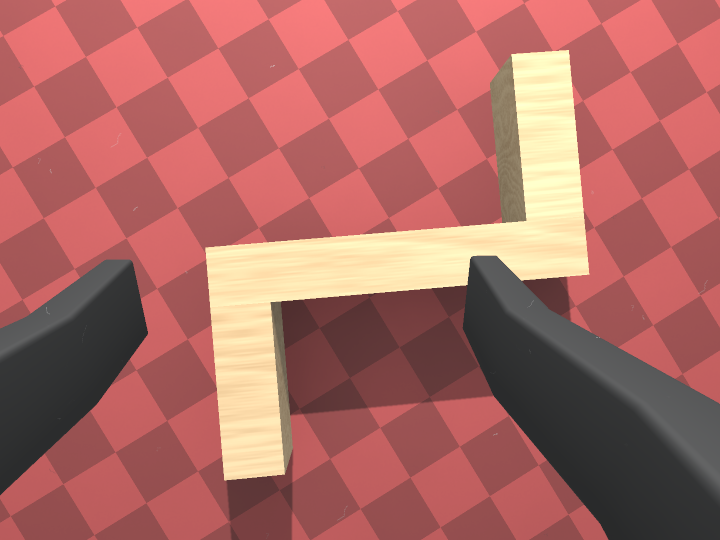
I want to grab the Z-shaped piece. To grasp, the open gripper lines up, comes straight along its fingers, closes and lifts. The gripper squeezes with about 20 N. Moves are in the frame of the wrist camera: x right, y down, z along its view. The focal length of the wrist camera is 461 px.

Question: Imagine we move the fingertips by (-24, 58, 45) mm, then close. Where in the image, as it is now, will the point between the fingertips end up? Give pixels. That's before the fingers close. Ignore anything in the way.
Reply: (251, 455)

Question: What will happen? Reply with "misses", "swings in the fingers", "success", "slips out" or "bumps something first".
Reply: success

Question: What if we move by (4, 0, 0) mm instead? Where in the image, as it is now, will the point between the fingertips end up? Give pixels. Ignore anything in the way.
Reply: (322, 296)

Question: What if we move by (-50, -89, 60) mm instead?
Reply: (193, 53)

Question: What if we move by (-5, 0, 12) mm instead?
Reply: (293, 294)

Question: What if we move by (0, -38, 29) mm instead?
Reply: (316, 171)

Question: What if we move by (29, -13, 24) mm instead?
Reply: (411, 250)
